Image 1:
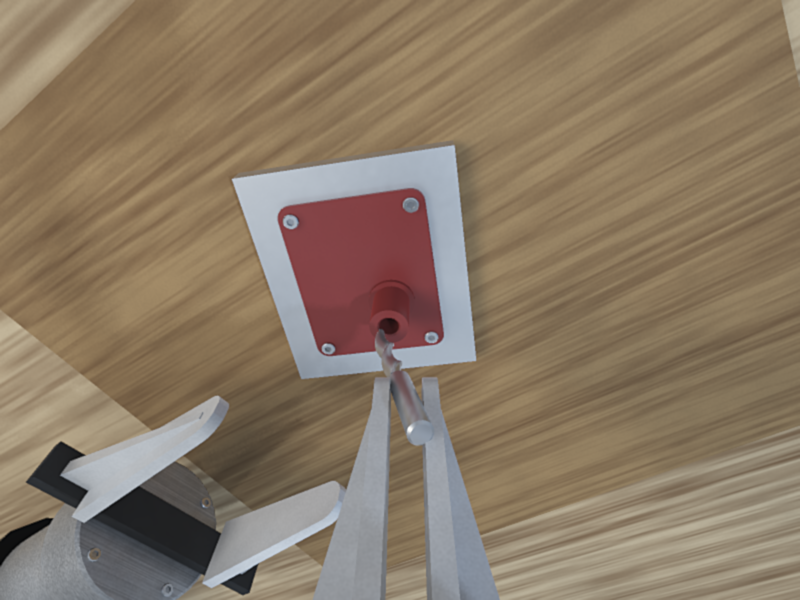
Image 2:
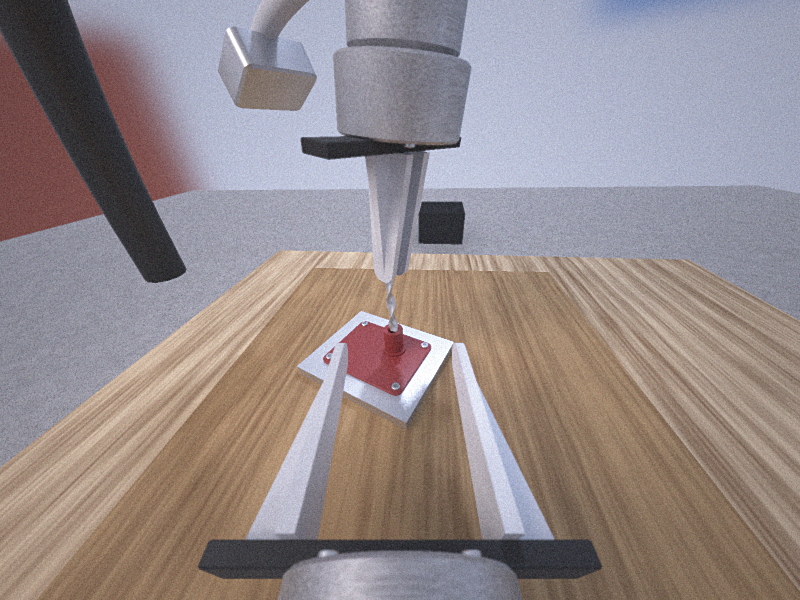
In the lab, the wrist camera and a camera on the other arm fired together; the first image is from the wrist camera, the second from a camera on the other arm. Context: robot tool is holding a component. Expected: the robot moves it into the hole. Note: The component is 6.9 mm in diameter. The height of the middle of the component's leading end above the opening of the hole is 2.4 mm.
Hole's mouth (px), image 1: (388, 327)
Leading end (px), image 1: (381, 337)
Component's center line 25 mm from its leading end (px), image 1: (391, 363)
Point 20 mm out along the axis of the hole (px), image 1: (385, 359)
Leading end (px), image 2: (393, 330)
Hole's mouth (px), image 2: (393, 329)
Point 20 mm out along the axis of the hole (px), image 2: (391, 307)
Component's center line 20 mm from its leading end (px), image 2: (390, 304)
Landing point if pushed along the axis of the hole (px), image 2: (393, 332)
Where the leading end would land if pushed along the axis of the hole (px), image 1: (381, 334)
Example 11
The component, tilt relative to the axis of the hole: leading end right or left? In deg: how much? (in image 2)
Right, 3°
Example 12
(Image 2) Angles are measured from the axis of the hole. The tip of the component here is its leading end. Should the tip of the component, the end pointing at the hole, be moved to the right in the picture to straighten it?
No
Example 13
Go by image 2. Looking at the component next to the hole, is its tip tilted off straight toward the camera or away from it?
Its tip is tilted off toward the camera.
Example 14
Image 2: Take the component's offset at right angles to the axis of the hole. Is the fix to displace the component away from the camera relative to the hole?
Yes
